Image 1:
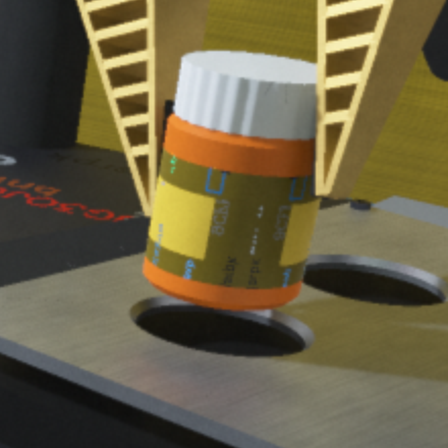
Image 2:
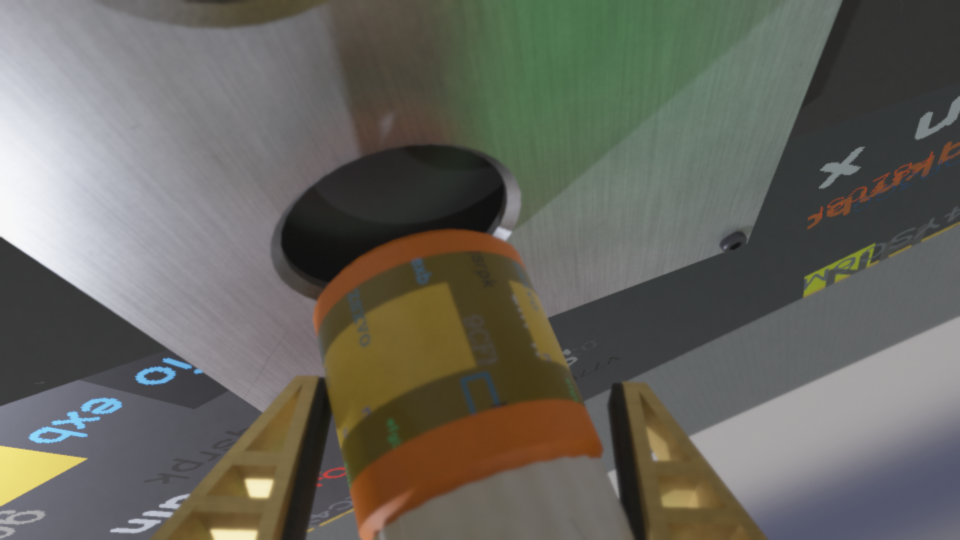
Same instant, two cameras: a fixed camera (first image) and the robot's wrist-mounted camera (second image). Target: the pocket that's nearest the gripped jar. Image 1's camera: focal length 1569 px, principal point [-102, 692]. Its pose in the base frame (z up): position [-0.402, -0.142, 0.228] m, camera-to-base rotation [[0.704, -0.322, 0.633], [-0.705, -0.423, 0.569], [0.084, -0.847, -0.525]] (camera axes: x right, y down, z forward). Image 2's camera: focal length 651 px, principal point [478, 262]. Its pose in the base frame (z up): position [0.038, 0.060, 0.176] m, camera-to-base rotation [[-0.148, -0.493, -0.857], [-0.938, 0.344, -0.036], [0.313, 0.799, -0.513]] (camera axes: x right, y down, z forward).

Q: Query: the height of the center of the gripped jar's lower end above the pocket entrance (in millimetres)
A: 10.0
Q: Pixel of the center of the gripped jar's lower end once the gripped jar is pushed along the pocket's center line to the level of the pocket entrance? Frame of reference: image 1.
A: [211, 326]
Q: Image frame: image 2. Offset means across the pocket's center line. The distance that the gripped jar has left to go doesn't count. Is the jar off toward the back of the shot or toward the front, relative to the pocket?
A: Toward the back
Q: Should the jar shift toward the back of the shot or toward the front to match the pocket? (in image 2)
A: Toward the front
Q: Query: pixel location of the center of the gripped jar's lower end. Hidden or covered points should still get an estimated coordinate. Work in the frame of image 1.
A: [219, 287]
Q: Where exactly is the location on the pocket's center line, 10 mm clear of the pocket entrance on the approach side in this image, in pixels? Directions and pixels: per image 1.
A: [229, 285]
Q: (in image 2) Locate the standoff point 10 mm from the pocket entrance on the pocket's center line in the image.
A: [416, 279]
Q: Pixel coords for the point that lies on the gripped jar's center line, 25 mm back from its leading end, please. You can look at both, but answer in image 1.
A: [239, 186]
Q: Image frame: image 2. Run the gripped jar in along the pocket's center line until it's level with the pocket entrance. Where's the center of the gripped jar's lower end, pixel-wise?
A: [405, 247]
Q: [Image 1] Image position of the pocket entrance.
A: [221, 324]
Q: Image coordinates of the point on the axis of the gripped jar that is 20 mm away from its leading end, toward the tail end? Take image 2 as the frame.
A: [450, 388]
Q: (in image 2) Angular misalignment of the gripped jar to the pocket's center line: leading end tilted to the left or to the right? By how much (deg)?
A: 0°
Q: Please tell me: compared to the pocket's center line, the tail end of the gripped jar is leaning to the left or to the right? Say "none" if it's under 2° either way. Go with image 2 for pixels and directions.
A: none
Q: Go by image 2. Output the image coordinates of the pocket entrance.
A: [401, 236]
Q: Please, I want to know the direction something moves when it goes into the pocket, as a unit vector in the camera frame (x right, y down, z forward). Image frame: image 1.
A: [-0.08, 0.85, 0.52]
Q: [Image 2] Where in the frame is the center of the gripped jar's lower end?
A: [418, 290]
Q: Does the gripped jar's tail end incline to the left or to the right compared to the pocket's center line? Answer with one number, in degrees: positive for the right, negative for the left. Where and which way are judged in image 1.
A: 0
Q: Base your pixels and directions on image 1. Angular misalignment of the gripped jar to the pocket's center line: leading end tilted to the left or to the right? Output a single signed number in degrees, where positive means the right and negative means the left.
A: 0
